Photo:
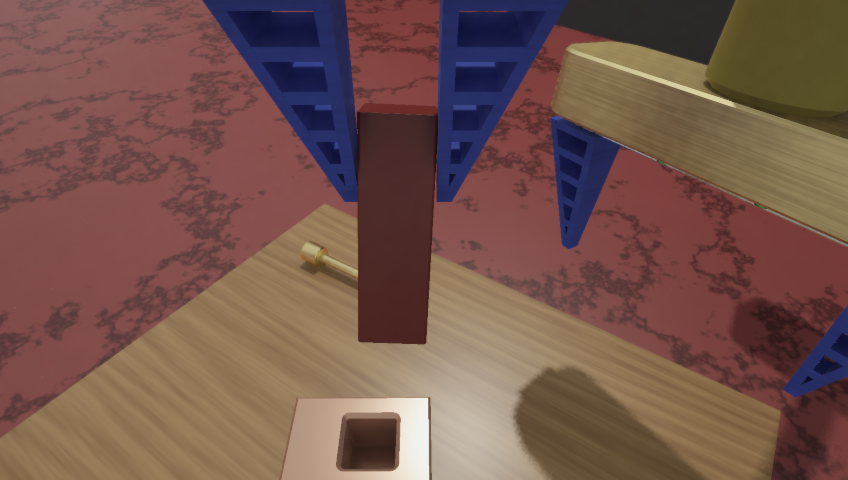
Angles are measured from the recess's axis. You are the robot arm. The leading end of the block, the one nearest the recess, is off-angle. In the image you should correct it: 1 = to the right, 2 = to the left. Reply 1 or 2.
1

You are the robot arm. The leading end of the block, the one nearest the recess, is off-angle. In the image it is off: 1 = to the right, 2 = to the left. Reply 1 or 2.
2

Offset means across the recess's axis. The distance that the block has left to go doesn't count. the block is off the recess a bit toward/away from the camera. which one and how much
away, 1 mm

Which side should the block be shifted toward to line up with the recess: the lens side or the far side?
the lens side

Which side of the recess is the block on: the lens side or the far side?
the far side

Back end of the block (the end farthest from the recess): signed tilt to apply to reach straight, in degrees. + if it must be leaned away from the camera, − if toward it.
-19°

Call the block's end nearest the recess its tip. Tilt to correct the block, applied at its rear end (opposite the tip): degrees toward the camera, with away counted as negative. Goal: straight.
19°

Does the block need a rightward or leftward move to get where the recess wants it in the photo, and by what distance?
Leftward, 13 mm

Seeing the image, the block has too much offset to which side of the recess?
The right

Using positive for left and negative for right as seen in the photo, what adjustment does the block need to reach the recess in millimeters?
+13 mm
